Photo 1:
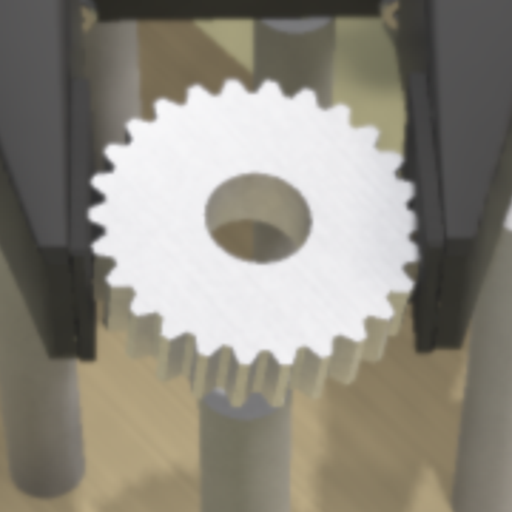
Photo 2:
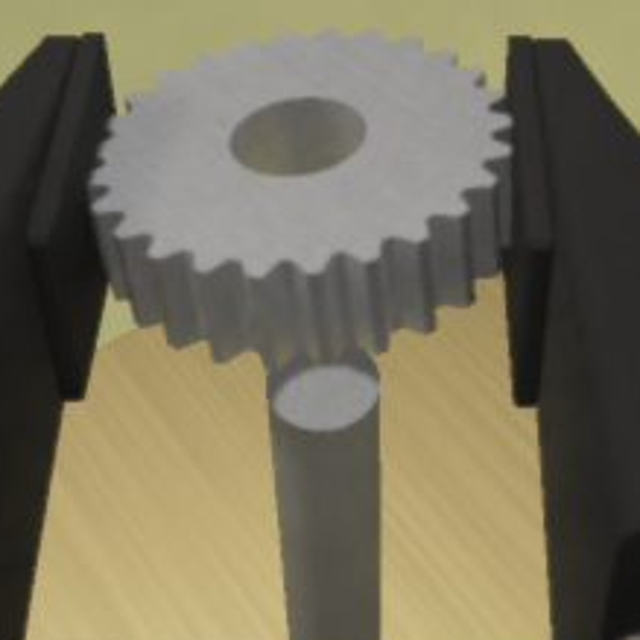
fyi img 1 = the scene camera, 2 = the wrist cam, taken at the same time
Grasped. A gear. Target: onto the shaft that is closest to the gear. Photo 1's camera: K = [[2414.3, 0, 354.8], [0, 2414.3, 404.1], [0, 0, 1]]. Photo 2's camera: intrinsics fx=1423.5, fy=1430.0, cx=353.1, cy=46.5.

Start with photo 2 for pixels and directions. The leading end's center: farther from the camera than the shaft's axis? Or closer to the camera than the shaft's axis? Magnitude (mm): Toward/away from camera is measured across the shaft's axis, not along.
farther, 0.6 mm
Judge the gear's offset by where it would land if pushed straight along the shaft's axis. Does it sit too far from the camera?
Yes.
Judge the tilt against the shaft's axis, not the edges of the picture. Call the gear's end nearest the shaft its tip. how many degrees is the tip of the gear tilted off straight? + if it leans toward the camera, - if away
+10°
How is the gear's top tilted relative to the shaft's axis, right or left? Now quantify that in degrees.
left, 4 deg
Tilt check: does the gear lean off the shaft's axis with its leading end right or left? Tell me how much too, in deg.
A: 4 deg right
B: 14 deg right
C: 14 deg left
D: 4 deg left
A
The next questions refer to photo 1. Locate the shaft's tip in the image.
[245, 381]
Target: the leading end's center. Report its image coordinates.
[250, 263]
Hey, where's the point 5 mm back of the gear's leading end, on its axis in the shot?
[255, 233]
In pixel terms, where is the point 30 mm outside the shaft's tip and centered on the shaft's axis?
[245, 161]
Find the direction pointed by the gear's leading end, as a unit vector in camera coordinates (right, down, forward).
[-0.13, 0.48, 0.87]
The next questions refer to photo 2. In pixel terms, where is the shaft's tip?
[322, 381]
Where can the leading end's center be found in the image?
[310, 222]
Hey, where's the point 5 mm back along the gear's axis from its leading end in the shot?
[302, 164]
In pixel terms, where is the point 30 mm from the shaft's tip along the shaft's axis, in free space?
[309, 96]
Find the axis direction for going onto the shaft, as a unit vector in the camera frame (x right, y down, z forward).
[0.02, 0.76, 0.65]
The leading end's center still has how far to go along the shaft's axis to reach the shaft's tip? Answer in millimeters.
17.5 mm
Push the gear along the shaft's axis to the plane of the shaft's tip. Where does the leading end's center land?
[318, 375]
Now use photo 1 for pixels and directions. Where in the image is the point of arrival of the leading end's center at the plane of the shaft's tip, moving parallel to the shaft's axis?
[249, 386]
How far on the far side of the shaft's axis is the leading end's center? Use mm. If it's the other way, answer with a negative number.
-0.6
